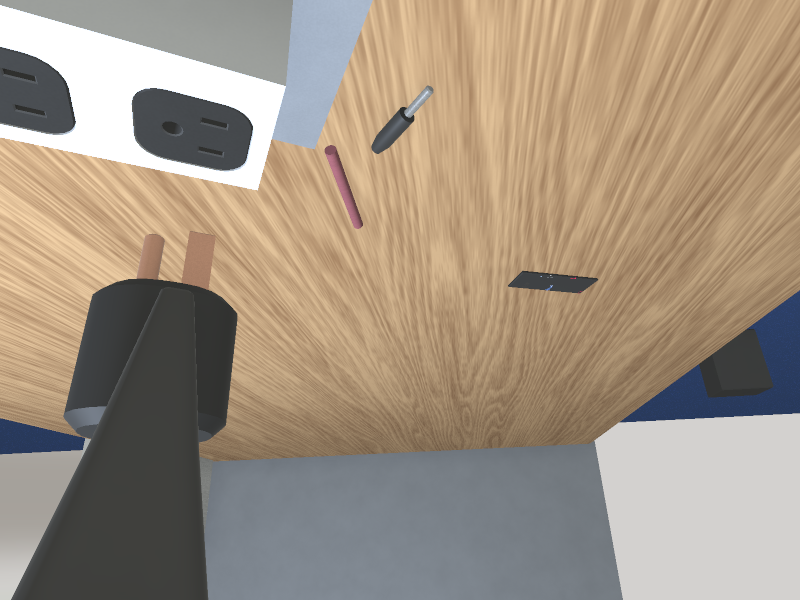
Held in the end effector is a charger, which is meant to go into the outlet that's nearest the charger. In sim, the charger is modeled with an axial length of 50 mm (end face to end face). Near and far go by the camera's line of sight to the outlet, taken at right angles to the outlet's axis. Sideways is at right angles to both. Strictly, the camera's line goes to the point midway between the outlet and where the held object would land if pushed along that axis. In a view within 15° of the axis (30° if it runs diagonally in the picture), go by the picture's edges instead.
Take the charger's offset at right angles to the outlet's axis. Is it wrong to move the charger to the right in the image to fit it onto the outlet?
Yes
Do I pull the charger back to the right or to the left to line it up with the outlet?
left
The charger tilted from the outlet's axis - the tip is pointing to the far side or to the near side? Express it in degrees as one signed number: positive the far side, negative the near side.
0.0
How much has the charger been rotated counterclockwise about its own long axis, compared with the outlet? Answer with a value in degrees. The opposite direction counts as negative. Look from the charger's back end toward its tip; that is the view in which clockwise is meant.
-1.9
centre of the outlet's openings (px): (193, 134)
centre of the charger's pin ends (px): (179, 241)
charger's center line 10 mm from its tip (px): (173, 275)
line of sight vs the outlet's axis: 50.6°
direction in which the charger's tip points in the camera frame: [-0.03, -0.91, 0.41]
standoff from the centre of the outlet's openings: 36 mm
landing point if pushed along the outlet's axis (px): (197, 134)
